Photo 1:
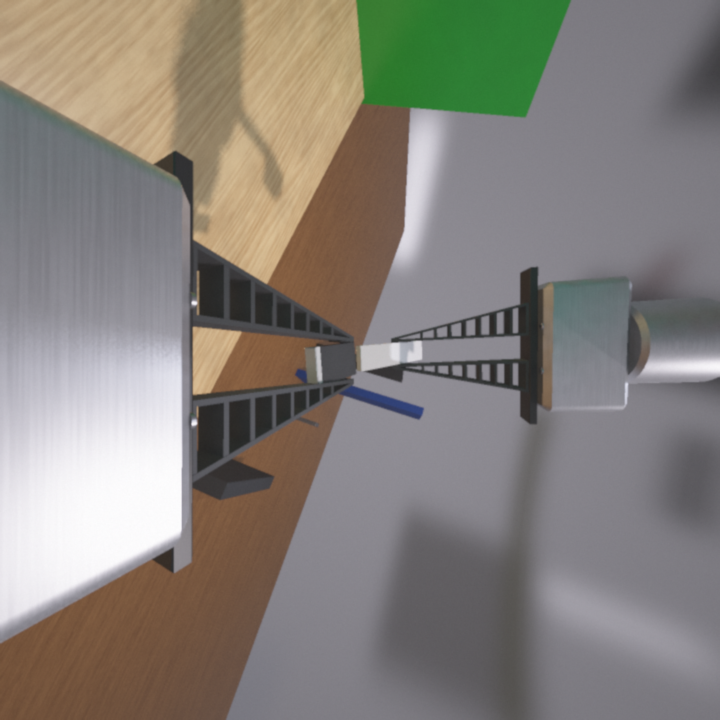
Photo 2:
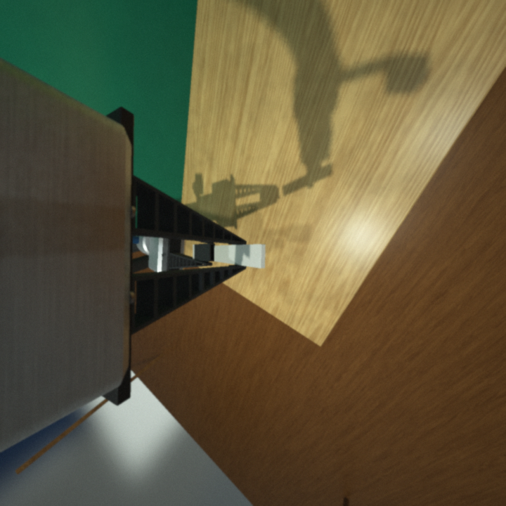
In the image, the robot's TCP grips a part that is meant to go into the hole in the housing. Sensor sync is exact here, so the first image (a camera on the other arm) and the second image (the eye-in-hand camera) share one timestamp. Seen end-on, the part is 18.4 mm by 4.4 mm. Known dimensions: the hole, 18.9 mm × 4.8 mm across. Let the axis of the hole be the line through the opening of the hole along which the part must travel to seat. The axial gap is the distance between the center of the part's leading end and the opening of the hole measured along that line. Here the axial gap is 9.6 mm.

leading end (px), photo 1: (358, 358)
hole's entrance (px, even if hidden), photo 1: (350, 358)
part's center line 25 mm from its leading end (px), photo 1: (378, 355)
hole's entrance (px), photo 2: (212, 252)
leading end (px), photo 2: (216, 253)
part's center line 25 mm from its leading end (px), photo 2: (224, 254)
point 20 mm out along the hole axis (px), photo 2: (221, 252)
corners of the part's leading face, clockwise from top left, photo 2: (214, 245), (217, 245), (217, 261), (214, 261)
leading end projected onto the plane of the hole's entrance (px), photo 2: (211, 253)
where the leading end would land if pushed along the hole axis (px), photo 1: (352, 360)
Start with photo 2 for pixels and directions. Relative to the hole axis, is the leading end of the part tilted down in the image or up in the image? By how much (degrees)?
1° up
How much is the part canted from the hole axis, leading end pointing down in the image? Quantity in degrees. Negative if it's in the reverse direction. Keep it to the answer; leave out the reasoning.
-1
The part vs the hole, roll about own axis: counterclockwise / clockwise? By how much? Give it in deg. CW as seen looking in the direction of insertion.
0°
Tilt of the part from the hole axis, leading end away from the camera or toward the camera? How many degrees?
11° away
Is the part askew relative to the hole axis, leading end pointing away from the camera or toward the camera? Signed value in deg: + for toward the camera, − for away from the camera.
-11
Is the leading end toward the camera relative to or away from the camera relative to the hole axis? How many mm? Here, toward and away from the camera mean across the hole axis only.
1.0 mm toward
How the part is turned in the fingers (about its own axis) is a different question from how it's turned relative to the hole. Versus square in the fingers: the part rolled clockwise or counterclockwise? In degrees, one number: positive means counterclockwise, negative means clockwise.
0
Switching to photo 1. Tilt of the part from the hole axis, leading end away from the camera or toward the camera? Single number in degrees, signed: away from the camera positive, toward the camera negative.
10
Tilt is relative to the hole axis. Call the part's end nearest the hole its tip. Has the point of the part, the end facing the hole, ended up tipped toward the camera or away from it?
Away from it
